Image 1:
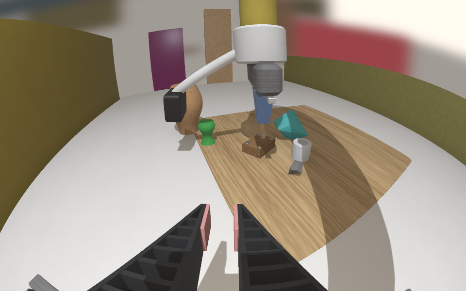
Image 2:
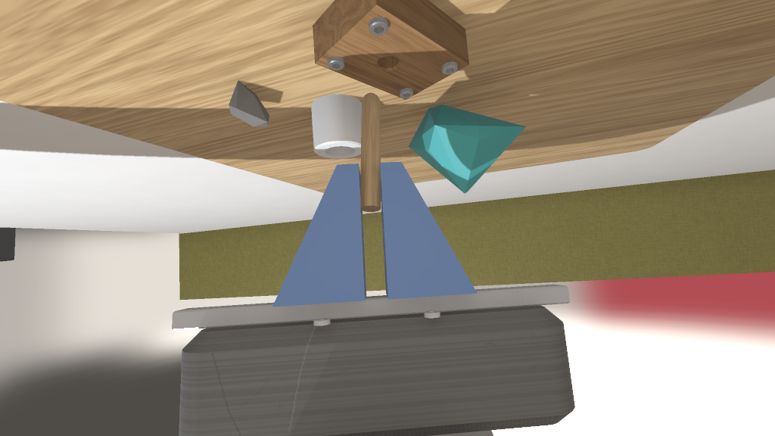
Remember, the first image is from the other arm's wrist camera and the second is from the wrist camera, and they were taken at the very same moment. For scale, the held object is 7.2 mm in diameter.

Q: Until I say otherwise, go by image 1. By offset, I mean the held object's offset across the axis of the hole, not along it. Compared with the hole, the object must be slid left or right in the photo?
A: Left
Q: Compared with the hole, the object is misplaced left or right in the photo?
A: Right
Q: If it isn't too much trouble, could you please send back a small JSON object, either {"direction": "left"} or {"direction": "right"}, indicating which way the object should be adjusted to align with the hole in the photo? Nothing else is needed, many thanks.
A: {"direction": "left"}
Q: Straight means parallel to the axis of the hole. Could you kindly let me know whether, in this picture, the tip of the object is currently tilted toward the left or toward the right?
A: The tip is tilted toward the right.
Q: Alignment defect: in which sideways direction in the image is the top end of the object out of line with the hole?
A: Left
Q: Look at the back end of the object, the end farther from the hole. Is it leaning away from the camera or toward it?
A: Toward it
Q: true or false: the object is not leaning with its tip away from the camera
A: false
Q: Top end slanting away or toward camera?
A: toward
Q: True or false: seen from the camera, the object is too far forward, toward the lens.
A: True
